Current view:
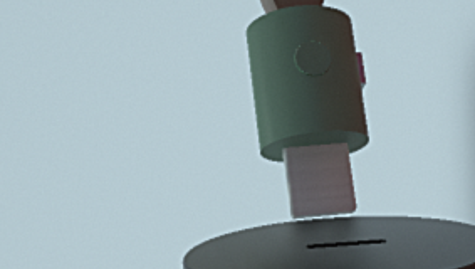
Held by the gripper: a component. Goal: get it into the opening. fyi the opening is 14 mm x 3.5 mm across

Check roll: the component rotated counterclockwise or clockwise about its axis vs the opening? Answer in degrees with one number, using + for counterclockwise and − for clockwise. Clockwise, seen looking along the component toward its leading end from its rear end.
6
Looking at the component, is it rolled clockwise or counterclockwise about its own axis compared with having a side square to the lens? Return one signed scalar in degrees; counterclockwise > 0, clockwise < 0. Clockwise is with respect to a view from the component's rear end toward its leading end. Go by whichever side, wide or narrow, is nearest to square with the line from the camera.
10
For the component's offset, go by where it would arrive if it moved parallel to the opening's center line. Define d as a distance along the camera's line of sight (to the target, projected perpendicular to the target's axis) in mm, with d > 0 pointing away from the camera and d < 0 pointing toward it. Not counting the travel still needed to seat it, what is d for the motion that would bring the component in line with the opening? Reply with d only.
-26.0
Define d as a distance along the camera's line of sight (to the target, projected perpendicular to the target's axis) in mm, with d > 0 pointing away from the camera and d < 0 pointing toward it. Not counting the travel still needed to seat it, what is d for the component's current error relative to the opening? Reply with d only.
26.0
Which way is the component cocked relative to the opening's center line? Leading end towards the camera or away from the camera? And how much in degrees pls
21° towards
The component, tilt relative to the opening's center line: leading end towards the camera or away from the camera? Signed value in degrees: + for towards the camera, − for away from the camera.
21
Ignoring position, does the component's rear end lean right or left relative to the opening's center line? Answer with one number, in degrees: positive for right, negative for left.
-5
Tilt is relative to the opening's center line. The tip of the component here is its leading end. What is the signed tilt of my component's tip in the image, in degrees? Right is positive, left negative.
5°
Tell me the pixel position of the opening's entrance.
(346, 243)
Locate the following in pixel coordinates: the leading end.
(324, 214)
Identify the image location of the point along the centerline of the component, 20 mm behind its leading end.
(311, 122)
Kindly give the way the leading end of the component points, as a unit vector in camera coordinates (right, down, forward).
[0.14, 0.97, -0.21]
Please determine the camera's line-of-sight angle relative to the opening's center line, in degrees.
78
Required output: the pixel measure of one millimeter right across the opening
5.8
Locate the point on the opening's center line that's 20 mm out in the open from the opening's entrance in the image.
(340, 127)
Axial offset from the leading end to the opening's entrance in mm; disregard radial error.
0.8 mm
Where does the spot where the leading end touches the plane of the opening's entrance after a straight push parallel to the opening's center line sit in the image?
(324, 218)
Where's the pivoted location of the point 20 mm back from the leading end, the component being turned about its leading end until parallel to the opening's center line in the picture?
(318, 116)
